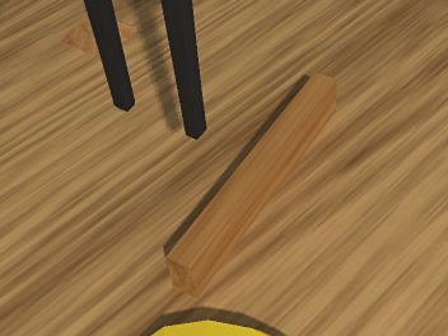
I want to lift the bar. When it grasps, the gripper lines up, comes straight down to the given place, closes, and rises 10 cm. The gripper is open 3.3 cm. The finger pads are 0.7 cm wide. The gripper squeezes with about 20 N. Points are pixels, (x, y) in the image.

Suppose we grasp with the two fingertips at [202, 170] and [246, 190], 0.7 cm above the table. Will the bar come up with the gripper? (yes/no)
no
